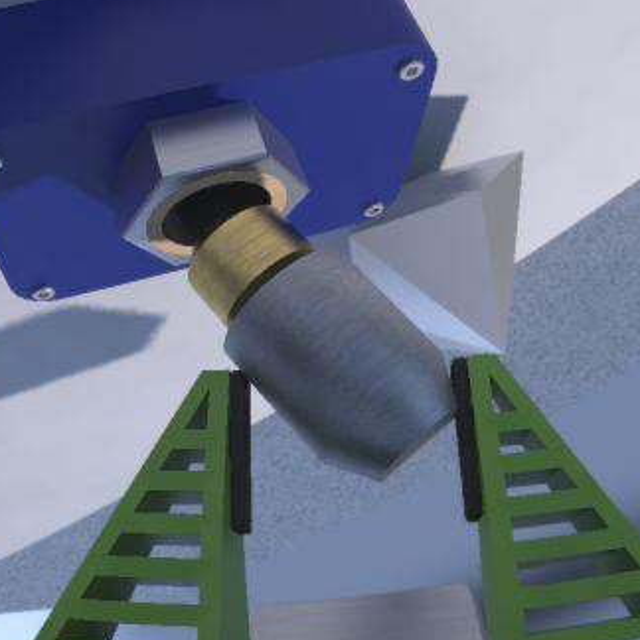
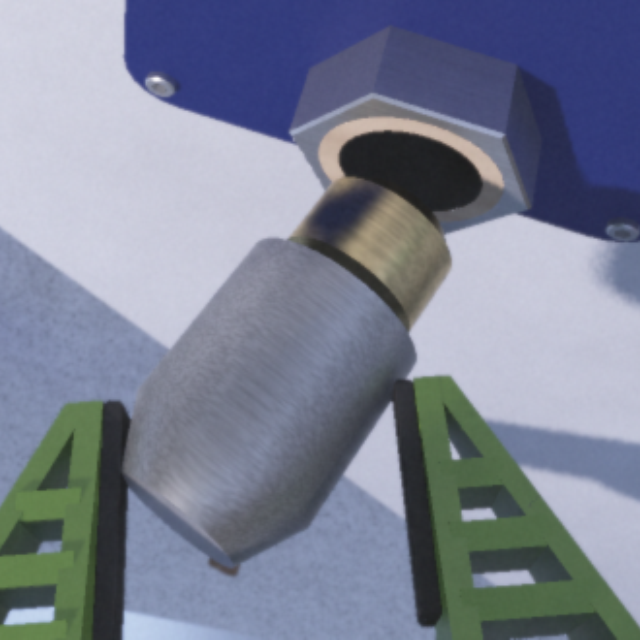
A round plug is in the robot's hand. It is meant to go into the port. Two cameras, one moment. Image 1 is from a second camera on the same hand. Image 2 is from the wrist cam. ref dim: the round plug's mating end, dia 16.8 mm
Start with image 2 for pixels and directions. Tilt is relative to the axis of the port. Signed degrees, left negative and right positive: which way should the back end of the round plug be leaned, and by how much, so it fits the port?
+20.3°
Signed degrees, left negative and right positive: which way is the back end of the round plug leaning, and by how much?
-20.3°
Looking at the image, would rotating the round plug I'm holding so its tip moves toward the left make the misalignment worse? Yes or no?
No
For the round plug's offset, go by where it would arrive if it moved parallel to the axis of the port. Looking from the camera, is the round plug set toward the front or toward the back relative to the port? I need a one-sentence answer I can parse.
It is set toward the back.
